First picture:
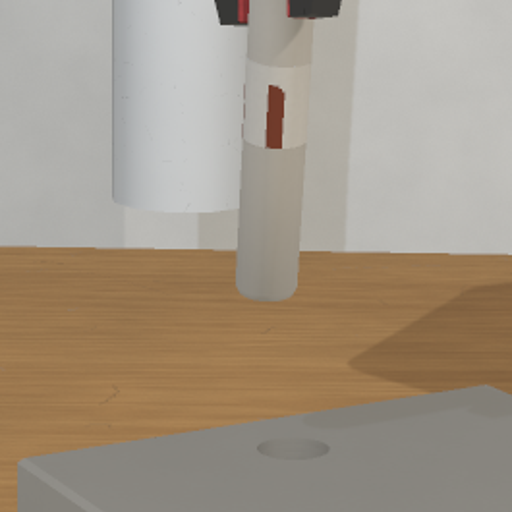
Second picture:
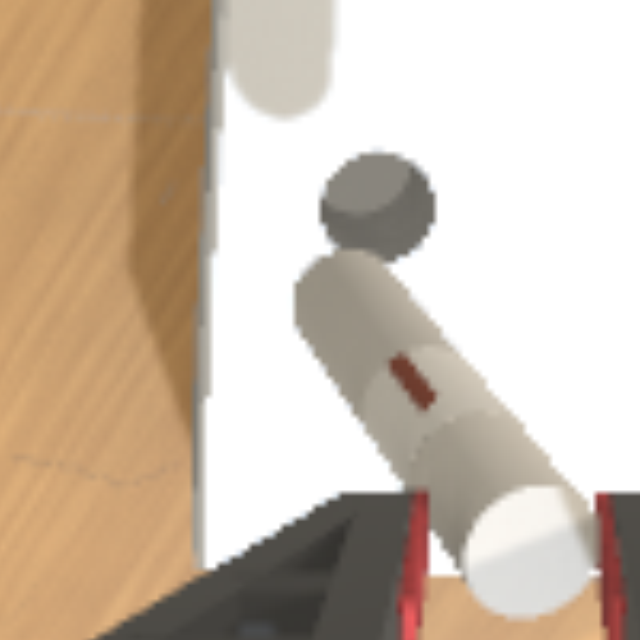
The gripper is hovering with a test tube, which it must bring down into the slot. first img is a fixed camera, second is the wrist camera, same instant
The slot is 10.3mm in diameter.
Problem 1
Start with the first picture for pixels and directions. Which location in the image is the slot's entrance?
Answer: (293, 448)
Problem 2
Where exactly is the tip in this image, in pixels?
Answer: (266, 290)
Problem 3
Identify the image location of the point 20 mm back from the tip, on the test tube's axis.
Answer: (273, 156)
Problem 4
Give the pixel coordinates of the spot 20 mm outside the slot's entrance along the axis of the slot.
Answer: (296, 311)
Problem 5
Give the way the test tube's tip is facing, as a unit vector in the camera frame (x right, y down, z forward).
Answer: [-0.09, 0.92, 0.38]
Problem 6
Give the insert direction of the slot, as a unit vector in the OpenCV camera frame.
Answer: [-0.04, 0.98, 0.21]
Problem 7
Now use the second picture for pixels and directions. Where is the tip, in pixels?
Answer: (341, 297)
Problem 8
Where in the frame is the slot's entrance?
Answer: (377, 208)
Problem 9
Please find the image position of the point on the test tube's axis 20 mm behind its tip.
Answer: (413, 392)
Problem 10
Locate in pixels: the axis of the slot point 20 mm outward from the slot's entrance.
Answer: (400, 264)
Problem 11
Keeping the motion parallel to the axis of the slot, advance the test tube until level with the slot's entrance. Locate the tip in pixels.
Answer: (323, 231)
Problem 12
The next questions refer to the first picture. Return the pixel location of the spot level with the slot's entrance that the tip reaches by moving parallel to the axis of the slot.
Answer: (263, 442)
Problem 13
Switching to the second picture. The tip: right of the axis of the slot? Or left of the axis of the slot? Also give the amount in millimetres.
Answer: Left, 4.9 mm
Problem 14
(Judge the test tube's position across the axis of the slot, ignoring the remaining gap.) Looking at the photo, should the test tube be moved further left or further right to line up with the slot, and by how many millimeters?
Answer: Further right, 4.9 mm
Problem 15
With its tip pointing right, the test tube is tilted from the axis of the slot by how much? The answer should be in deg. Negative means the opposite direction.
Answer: -10
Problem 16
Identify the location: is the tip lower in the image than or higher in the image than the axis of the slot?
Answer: Lower
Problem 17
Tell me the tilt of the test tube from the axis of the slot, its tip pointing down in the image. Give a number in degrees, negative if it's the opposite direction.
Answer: -5
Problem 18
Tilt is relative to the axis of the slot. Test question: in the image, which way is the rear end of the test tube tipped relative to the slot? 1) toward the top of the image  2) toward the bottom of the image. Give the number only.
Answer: 2
